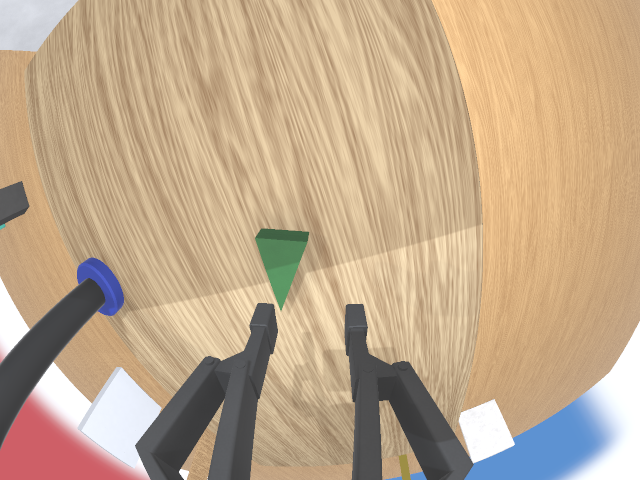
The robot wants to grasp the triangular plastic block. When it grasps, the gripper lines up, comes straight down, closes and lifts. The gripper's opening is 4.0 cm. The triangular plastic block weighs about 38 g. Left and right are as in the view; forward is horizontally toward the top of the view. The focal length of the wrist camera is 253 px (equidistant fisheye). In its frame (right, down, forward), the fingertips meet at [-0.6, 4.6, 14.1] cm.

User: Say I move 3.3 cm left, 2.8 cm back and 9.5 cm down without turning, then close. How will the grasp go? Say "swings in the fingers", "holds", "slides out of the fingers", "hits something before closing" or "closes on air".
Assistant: holds

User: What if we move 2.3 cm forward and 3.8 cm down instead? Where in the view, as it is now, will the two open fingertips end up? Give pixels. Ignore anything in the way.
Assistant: [283, 254] and [343, 254]

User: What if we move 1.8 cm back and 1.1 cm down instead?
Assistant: [281, 327] and [342, 328]
